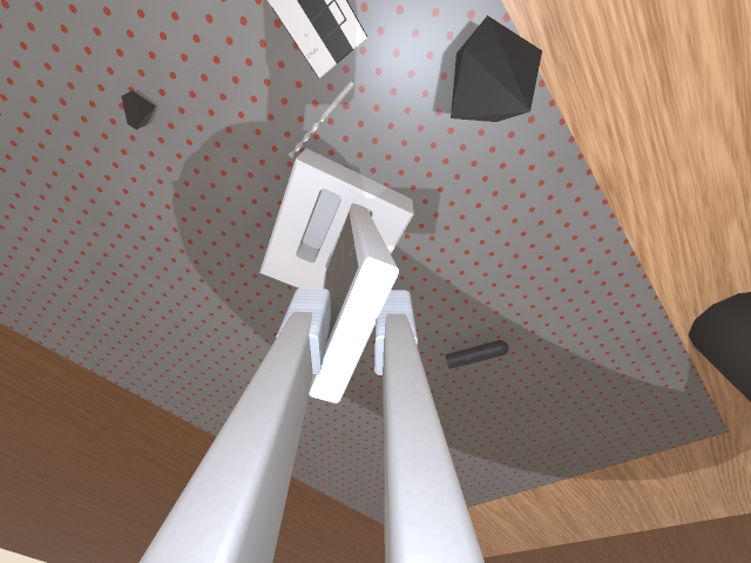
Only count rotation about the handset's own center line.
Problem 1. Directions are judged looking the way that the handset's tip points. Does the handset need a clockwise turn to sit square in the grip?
No
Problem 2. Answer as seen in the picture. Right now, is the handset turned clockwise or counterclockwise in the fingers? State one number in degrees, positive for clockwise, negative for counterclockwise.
21.6
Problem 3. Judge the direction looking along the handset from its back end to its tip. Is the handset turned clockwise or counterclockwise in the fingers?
Clockwise
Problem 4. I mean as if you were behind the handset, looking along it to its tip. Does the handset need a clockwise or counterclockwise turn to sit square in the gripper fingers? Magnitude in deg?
Counterclockwise, 21.6°
